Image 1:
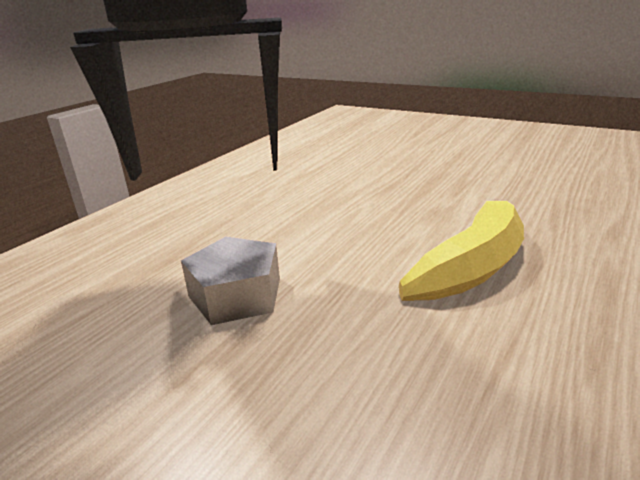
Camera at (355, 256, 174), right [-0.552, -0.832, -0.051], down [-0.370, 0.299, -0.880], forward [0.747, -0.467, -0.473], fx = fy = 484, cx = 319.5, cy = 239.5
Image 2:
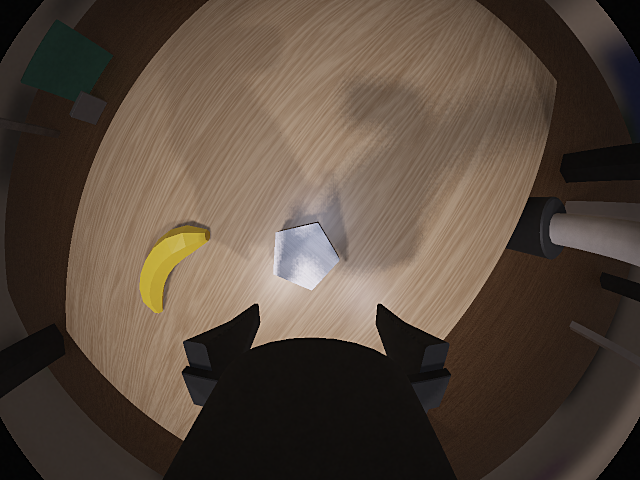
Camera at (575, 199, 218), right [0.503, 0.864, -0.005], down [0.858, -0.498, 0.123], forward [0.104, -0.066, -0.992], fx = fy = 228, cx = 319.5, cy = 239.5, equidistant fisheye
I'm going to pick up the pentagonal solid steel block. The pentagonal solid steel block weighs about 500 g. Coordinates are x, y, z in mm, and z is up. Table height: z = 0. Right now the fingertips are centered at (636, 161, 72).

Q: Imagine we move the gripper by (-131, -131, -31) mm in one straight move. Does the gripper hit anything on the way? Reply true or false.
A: false

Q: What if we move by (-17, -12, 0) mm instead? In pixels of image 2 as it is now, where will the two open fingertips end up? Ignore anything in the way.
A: (233, 301) and (350, 304)

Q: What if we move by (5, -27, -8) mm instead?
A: (239, 327) and (346, 331)

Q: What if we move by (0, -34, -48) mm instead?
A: (244, 306) and (332, 309)

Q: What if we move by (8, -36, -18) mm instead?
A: (237, 329) and (336, 333)
